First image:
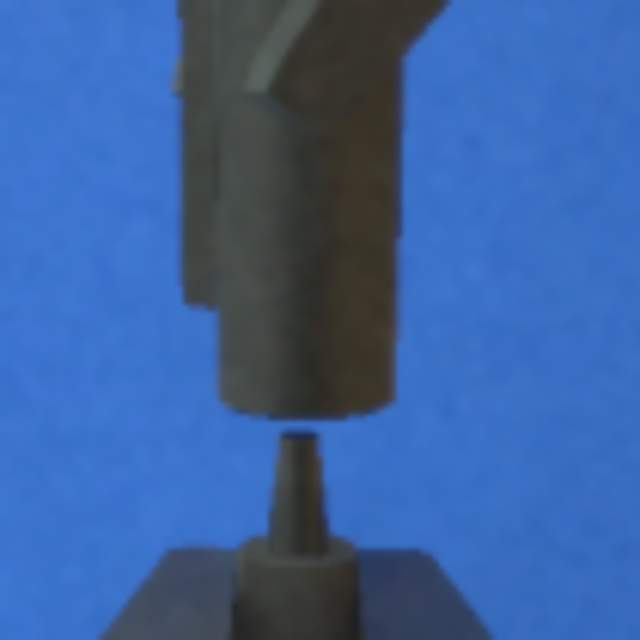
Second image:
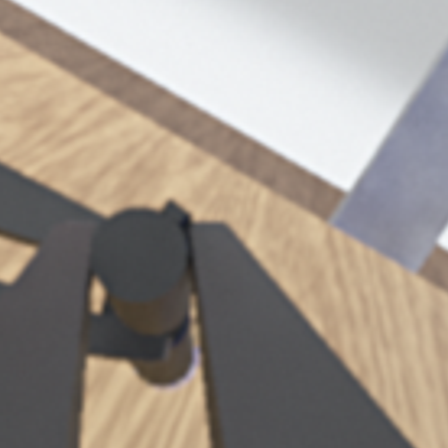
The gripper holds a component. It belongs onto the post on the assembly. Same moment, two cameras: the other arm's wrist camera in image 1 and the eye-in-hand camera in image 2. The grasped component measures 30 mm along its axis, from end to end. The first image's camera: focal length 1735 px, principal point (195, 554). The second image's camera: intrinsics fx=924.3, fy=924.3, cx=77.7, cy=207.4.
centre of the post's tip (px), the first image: (299, 434)
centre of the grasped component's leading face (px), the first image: (305, 400)
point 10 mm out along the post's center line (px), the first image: (300, 284)
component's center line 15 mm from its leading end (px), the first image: (308, 173)
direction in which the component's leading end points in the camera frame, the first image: [0.01, 0.95, 0.32]
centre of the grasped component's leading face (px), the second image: (152, 295)
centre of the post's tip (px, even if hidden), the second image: (138, 289)
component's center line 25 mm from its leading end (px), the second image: (140, 261)
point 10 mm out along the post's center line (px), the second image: (133, 277)
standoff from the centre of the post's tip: 1.7 mm
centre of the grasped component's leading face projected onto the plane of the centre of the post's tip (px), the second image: (152, 297)
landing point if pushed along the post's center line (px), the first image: (305, 425)

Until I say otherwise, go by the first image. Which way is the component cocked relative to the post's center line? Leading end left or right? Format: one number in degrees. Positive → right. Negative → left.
0

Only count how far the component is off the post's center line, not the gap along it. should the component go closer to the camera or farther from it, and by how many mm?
closer to the camera, 2.6 mm

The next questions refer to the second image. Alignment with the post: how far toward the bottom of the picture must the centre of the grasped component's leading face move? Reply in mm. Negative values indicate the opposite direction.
-1.3

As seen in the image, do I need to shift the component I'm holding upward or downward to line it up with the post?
upward
